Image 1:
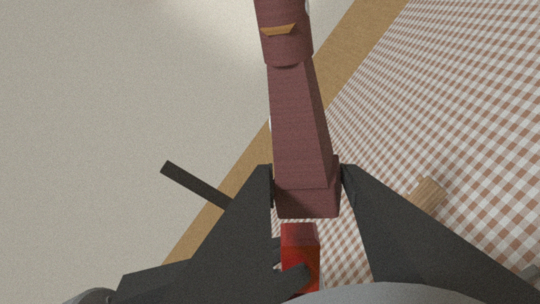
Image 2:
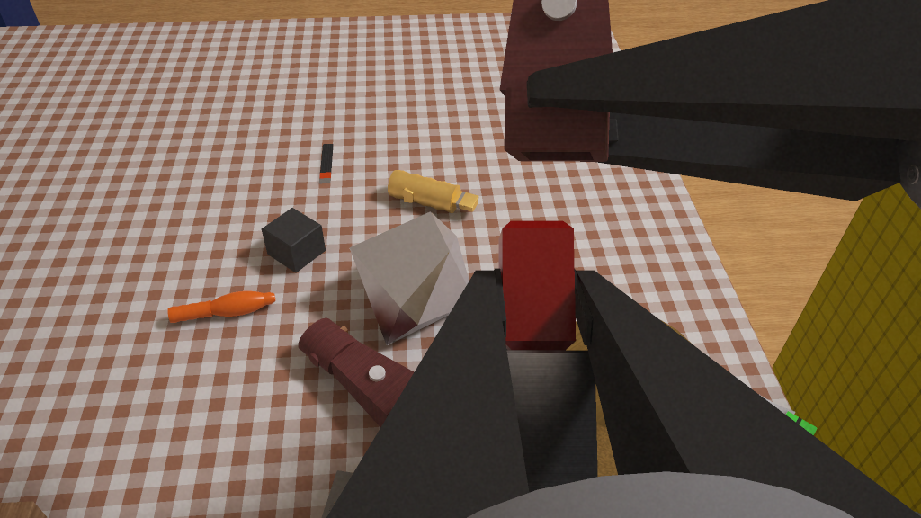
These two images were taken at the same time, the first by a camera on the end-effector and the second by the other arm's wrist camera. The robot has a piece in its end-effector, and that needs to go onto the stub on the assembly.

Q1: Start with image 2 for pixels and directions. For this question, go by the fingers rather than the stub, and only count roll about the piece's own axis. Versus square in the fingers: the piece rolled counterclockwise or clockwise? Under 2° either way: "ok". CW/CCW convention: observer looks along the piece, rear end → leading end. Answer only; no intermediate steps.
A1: clockwise
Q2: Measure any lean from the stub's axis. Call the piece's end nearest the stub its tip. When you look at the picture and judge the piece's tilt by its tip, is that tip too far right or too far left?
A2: The tip is too far left.
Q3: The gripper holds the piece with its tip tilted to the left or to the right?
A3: The tip is tilted to the left.
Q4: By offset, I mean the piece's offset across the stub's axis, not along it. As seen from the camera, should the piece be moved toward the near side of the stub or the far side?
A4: near
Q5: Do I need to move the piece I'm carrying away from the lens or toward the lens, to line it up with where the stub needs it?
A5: I need to move it toward the lens.
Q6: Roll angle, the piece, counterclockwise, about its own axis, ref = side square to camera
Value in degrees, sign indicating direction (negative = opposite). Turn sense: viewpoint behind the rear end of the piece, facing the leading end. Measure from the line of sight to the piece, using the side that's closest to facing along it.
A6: -6
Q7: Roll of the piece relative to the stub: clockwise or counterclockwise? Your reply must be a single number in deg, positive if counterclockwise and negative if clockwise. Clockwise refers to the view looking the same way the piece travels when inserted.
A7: -13
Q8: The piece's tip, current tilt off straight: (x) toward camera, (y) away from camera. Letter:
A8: y
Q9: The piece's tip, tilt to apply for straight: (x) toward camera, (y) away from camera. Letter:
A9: x
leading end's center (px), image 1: (311, 201)
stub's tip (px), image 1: (299, 230)
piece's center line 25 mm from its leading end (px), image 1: (302, 144)
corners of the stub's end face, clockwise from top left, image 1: (284, 222), (312, 221), (315, 238), (286, 239)
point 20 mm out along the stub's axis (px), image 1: (299, 188)
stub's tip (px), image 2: (534, 225)
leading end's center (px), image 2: (558, 156)
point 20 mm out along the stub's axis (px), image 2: (533, 141)
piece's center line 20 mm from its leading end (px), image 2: (560, 72)
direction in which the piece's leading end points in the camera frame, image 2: [-0.03, 1.00, 0.02]
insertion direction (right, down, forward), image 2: [0.00, 0.99, -0.13]
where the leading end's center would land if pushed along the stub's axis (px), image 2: (559, 228)
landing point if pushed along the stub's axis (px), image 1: (310, 239)
